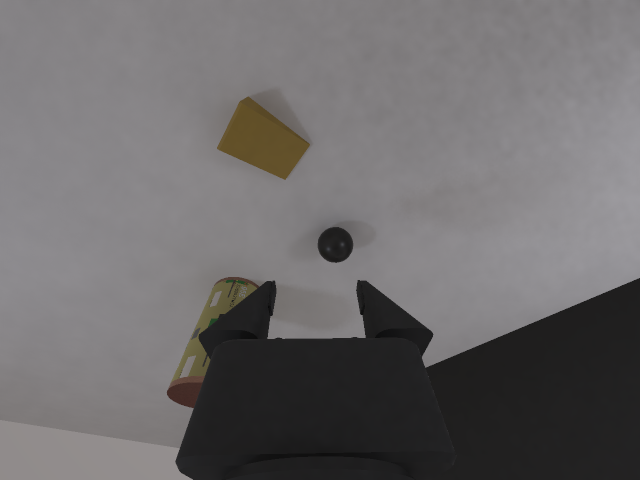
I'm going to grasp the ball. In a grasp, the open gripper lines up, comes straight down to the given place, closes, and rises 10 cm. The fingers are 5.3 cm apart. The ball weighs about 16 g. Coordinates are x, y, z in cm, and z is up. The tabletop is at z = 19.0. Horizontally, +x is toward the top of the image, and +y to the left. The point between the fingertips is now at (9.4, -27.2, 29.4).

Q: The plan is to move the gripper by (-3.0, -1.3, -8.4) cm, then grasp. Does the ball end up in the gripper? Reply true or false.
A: true

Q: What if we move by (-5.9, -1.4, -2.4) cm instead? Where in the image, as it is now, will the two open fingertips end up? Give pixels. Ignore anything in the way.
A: (302, 309) and (362, 309)

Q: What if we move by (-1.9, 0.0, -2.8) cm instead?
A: (283, 275) and (349, 275)

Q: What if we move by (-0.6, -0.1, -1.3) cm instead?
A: (280, 277) and (354, 277)

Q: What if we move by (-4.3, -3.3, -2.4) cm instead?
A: (324, 297) and (386, 297)

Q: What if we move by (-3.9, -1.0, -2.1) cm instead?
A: (296, 298) and (360, 297)

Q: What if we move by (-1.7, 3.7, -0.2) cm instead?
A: (225, 300) and (301, 300)

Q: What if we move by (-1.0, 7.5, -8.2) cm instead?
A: (209, 227) and (265, 227)

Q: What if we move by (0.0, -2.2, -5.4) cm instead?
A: (311, 236) and (374, 235)
